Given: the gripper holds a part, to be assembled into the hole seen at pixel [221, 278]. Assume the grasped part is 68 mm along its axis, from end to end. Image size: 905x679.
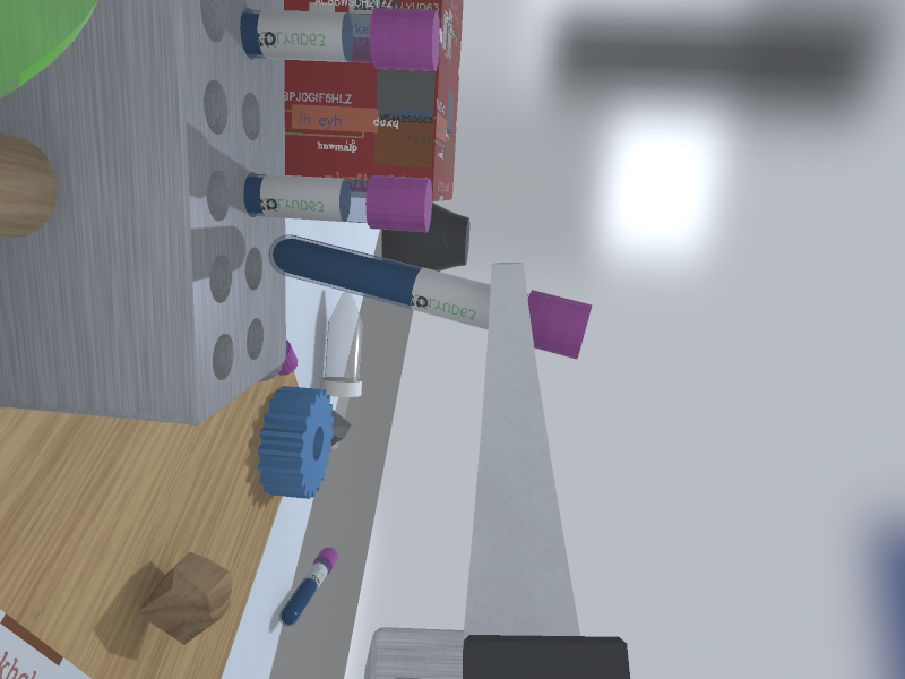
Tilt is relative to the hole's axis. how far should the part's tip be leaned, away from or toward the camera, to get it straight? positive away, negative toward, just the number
-7°
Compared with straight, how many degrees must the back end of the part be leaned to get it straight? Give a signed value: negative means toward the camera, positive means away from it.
+7°
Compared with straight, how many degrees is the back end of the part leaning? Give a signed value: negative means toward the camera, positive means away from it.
-7°
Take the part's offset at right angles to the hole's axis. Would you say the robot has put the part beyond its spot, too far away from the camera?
Yes
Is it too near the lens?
No
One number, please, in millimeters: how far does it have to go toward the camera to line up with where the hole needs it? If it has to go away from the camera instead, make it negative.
+13 mm
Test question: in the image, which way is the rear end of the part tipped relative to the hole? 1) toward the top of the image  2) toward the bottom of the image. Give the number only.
2
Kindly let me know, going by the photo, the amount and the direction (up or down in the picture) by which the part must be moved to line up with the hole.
Down, 6 mm
